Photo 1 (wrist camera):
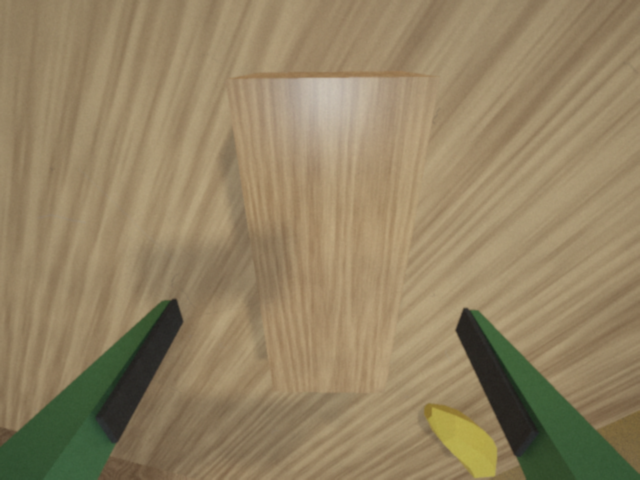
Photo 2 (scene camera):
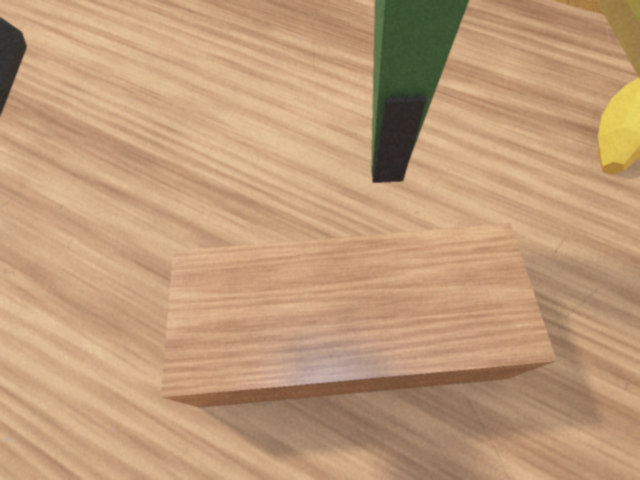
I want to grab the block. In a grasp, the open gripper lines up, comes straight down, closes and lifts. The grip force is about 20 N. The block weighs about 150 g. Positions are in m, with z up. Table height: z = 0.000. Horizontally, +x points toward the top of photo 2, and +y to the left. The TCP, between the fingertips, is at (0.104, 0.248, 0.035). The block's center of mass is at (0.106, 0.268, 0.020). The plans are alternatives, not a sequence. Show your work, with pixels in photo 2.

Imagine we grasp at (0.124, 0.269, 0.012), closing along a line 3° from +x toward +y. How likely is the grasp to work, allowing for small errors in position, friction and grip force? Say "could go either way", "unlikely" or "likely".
Open fingertips: (334, 176) and (355, 422)
Their height above the table: 0.012 m
Way in: clear.
The fingers overlap it by 0.029 m from their tips.
Width at the pads: 0.048 m
Once gripped, the pads press on it head-on.
Weight: about 150 g
Center of mass: (348, 318), 0.001 m horizontally from the middle of where it's gripped
The pads can hold that.
Answer: likely

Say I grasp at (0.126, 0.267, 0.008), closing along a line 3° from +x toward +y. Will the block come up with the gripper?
Open fingertips: (338, 178) and (360, 417)
Their height above the table: 0.008 m
Way in: clear.
The fingers overlap it by 0.033 m from their tips.
Width at the pads: 0.048 m
Once gripped, the pads press on it head-on.
Weight: about 150 g
Center of mass: (348, 318), 0.002 m horizontally from the middle of where it's gripped
The pads can hold that.
Answer: Yes

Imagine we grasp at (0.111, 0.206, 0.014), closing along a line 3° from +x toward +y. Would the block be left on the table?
Open fingertips: (474, 196) and (545, 466)
Their height above the table: 0.014 m
Way in: clear.
The fingers overlap it by 0.026 m from their tips.
Width at the pads: 0.048 m
Once gripped, the pads press on it head-on.
Weight: about 150 g
Center of mass: (348, 318), 0.060 m horizontally from the middle of where it's gripped
The pads can hold that.
Answer: No.
